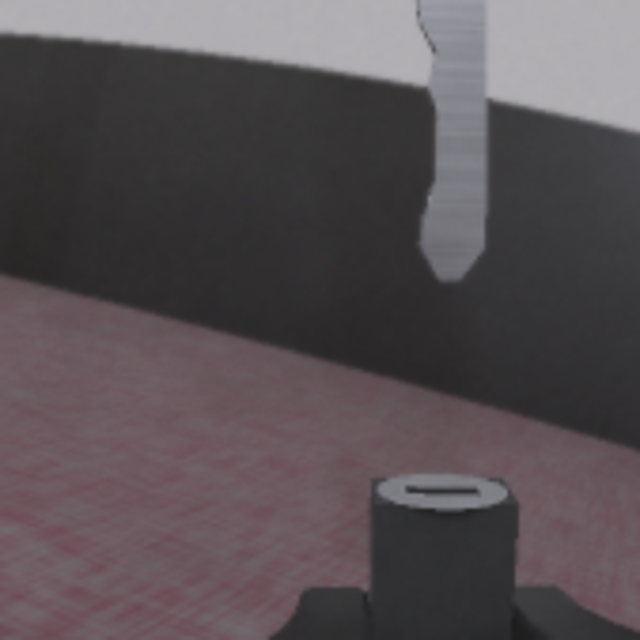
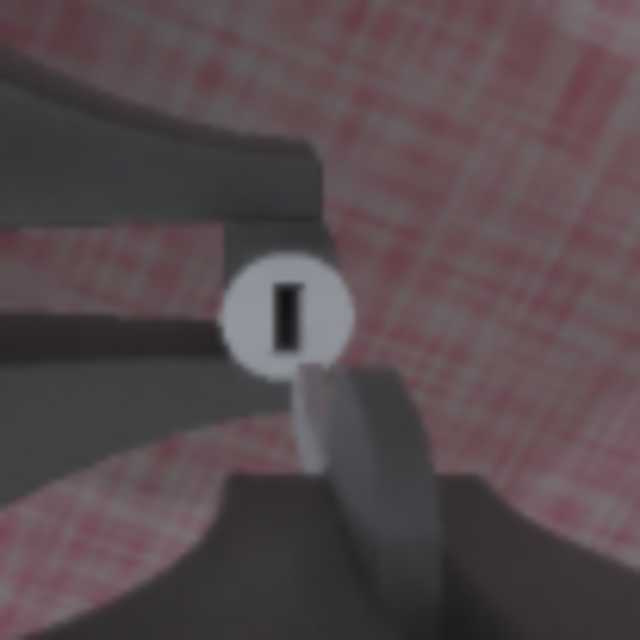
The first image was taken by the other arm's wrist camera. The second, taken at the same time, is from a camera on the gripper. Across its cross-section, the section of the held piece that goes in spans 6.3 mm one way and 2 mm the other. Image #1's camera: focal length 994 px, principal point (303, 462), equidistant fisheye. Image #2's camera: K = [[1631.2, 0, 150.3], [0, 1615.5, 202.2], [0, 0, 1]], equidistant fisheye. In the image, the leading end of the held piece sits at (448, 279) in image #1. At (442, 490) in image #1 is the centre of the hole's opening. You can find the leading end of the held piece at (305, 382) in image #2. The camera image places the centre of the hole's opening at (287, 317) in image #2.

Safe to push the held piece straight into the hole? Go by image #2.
Yes. It's lined up and straight, so push it straight in.
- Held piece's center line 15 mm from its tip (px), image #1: (449, 114)
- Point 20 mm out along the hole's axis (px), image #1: (448, 276)
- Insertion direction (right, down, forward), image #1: [0.00, 0.97, 0.24]
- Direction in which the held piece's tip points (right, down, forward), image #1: [0.00, 0.97, 0.24]
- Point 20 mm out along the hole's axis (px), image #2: (306, 383)
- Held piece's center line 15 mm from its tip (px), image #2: (323, 446)
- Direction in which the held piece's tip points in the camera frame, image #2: [0.00, -0.20, 0.98]
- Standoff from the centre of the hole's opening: 0.020 m
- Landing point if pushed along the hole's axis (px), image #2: (287, 317)
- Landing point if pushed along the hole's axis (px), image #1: (442, 490)
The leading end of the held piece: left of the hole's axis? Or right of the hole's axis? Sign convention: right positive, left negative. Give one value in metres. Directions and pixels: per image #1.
0.000
